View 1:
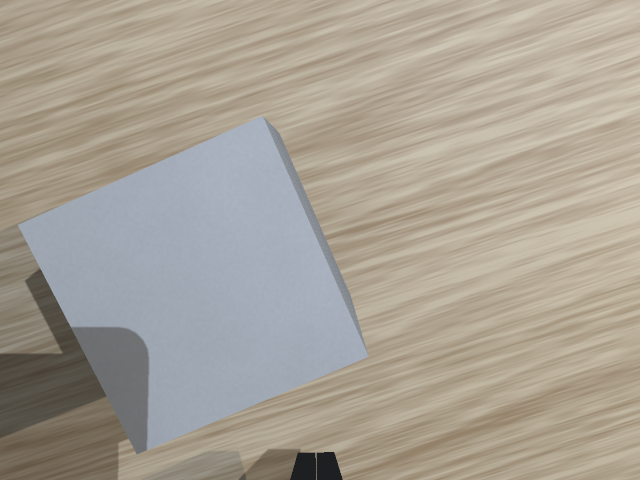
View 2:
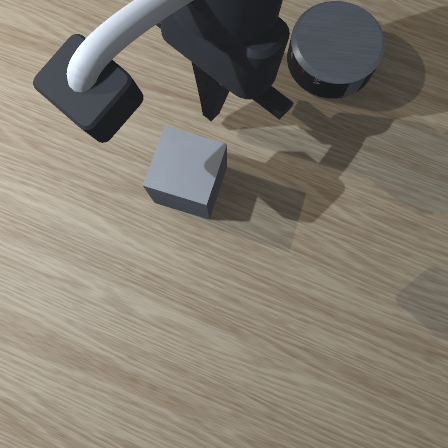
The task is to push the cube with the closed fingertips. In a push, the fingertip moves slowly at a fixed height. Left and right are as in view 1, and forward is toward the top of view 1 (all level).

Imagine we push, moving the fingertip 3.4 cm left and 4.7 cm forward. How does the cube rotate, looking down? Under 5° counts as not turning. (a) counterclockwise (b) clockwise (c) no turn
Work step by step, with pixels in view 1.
The push goes from (316, 467) to (184, 299).
In view 1, it goes mostly up.
The center of mass is at (219, 267). Projected to the push's height, it's at (222, 264).
The push's line passes left of the center of mass.
Pushing up, left of the center of mass, turns it clockwise.
Answer: b
